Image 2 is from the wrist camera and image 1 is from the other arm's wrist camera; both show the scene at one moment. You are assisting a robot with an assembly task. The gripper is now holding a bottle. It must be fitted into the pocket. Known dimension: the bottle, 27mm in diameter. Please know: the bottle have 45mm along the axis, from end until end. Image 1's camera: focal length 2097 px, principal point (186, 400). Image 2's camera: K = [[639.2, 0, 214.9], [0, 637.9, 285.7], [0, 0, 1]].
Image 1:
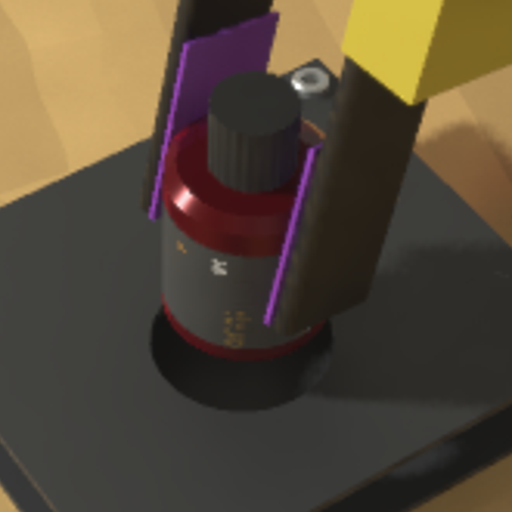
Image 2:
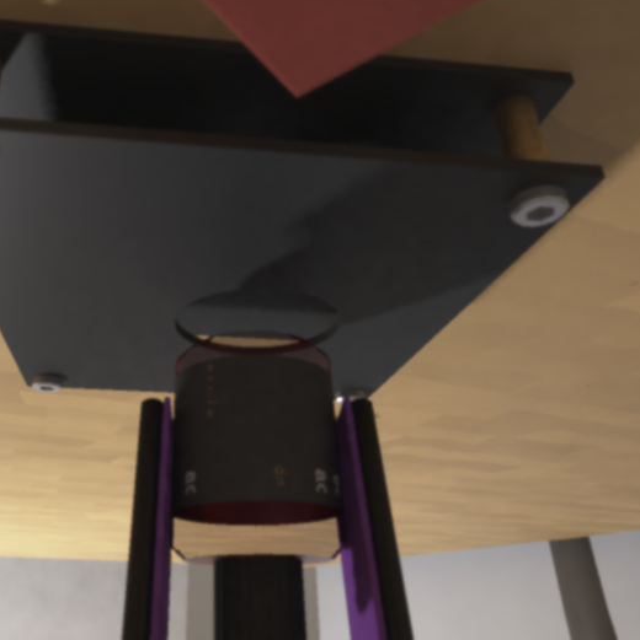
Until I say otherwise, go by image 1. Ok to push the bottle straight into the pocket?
Not yet. Move the bottle 1.9 mm closer to the camera. Then guide it straight in.
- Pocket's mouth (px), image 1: (242, 339)
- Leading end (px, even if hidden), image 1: (246, 304)
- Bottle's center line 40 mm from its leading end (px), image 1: (254, 128)
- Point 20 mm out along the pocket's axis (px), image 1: (243, 258)
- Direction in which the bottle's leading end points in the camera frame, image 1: [-0.01, 0.61, 0.79]
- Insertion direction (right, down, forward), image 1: [0.01, 0.61, 0.79]
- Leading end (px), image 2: (252, 356)
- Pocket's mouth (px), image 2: (256, 325)
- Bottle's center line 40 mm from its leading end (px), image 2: (259, 609)
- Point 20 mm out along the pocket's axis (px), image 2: (258, 433)
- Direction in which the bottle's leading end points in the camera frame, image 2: [0.00, -0.89, 0.46]
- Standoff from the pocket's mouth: 6.7 mm
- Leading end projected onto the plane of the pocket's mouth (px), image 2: (251, 321)
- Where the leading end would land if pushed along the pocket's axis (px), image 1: (245, 330)
